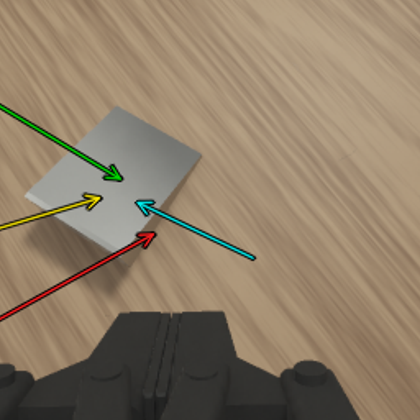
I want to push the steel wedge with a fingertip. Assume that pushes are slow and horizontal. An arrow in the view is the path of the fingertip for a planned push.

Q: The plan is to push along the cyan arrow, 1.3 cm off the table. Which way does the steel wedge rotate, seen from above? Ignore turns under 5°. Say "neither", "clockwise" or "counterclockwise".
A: neither

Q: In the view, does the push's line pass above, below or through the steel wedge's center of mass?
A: Through it

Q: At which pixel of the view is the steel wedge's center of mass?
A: (110, 192)

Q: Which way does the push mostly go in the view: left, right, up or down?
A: left
